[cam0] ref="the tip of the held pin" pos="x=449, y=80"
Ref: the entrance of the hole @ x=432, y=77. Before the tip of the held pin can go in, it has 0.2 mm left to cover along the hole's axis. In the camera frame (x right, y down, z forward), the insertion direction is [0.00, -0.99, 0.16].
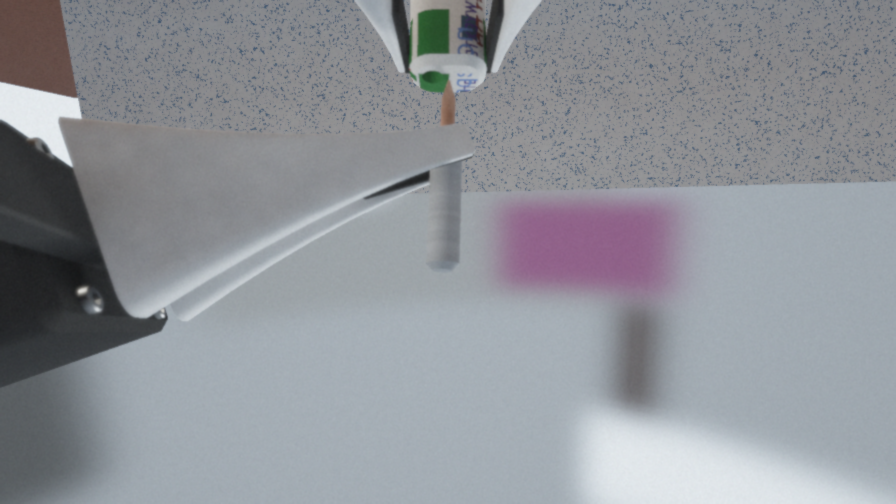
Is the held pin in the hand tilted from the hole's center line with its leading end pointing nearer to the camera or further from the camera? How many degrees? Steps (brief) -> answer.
If it were straight, the held pin would be seen about 57° from end-on
It's seen about 54° from end-on
Its back end leans 57 - 54 = 3° nearer to the camera, so its leading end points further from the camera
So: Further, 3°
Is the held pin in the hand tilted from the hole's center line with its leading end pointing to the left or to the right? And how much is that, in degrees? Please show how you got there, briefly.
Leading end at x=449, y=80
50 mm back along its center line: x=444, y=230
If it were straight, that would be at x=449, y=232
The difference has a component of 5.4 px to the left
At about 3.33 px/mm, that's 5.4 / 3.33 = 1.6 mm
Its back end leans asin(1.6 / 50) = 2° that way, so its leading end points to the right
So: Right, 2°
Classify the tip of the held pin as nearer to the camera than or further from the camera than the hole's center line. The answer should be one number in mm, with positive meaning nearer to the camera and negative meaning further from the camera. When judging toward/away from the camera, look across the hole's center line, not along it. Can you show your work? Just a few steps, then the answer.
Leading end at x=449, y=80, hole at x=432, y=77
Gap along the axis ≈ 0.2 mm
Pushed straight in, it lands at x=449, y=80
Its miss has a component of 3.1 px further from the camera
Scale that way ≈ 1.85 px/mm
Offset = 3.1 / 1.85 = 1.7 mm
So: -1.7
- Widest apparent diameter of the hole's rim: 22 px
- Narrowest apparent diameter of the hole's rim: 13 px
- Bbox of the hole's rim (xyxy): [421, 70, 443, 83]
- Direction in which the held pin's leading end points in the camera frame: [0.03, -0.98, 0.21]
